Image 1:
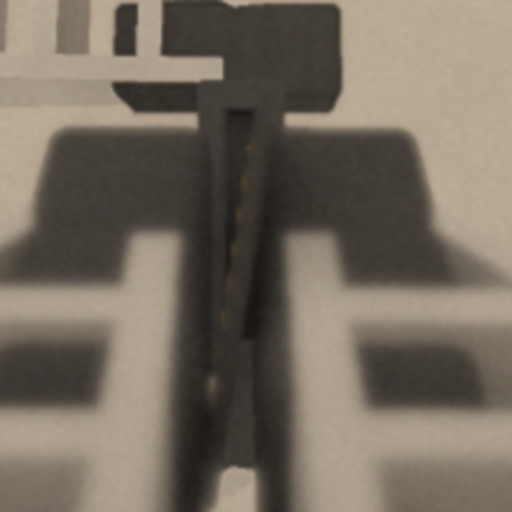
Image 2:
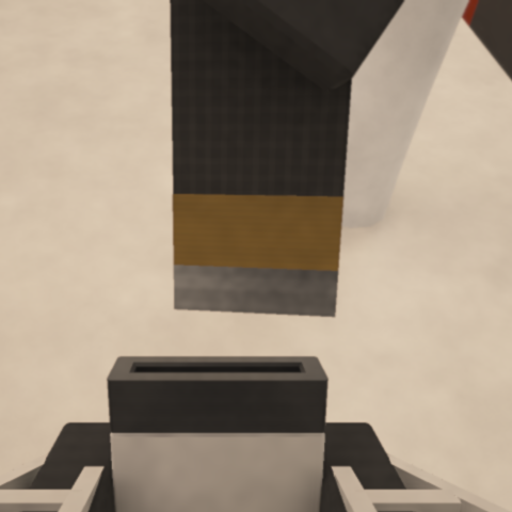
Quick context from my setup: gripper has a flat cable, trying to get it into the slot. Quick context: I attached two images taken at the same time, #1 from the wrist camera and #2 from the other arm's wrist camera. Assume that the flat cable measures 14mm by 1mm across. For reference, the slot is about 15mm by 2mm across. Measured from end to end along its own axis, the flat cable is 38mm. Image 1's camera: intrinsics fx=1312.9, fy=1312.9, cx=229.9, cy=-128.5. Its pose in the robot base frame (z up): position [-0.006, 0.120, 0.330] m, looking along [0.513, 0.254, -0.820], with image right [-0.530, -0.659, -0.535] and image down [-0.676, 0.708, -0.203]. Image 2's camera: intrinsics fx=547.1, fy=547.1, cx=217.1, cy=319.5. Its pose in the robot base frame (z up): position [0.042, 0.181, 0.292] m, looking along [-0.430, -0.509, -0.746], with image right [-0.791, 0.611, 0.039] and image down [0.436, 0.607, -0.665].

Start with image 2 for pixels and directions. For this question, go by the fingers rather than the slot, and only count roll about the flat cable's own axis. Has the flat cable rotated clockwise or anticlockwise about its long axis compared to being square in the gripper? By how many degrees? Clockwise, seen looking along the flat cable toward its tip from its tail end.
9° clockwise

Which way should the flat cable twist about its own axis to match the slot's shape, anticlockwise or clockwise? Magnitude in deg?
9° anticlockwise

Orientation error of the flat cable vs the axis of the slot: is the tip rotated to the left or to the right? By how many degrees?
0°

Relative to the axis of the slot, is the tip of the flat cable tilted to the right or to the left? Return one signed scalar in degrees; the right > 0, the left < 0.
0
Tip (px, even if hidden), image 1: x=239, y=272
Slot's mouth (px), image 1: x=241, y=222
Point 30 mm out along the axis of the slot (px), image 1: x=245, y=204
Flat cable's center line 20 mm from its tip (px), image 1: x=239, y=279
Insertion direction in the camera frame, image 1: [0.00, 0.28, 0.96]
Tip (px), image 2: x=253, y=311
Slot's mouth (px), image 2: x=217, y=367
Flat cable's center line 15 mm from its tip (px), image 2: x=258, y=131
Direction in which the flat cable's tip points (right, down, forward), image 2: [-0.01, 0.96, 0.28]
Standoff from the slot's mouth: 5.3 mm
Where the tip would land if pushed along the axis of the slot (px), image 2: x=252, y=367
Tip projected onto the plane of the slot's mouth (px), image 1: x=239, y=271
